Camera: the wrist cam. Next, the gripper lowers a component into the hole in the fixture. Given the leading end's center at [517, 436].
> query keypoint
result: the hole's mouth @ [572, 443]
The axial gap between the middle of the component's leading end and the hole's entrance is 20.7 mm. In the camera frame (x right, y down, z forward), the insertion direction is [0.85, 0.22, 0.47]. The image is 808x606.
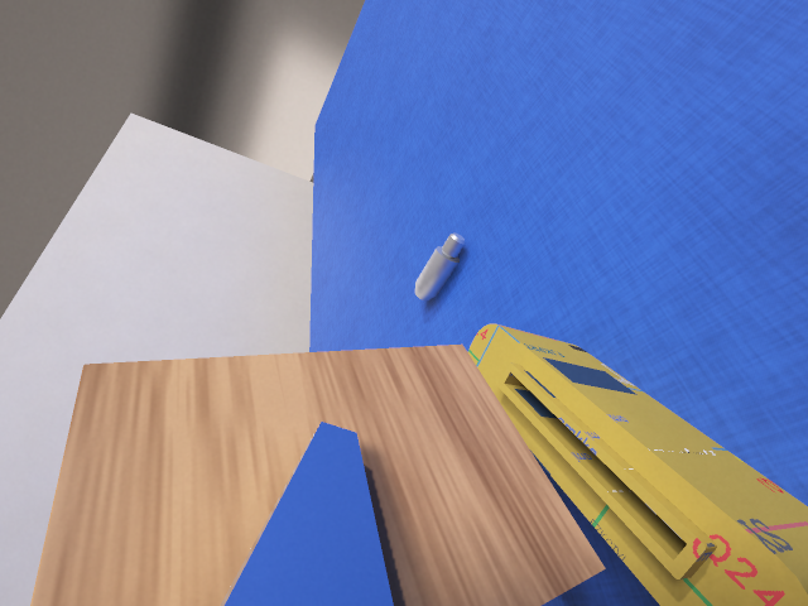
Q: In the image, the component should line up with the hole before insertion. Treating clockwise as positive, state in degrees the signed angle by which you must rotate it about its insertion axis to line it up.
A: -16°
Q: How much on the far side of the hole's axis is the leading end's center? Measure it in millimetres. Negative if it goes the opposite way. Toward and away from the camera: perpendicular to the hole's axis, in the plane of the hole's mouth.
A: -0.3
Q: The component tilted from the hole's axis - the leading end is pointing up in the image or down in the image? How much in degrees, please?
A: 12° up
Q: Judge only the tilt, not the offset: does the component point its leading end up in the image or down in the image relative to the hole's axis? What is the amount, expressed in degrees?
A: 12° up
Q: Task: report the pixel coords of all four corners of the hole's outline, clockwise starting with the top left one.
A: [510, 371], [687, 544], [673, 560], [504, 383]
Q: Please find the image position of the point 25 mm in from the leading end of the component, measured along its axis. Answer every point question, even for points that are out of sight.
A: [432, 455]
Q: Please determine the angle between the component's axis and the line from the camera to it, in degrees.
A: 46
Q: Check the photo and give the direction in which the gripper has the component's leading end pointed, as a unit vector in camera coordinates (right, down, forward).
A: [0.86, 0.01, 0.51]
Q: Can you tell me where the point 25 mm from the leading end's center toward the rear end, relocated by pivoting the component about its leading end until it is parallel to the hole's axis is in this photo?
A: [432, 428]
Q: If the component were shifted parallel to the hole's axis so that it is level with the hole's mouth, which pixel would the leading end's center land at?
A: [573, 440]
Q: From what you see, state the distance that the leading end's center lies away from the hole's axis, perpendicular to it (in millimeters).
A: 0.8
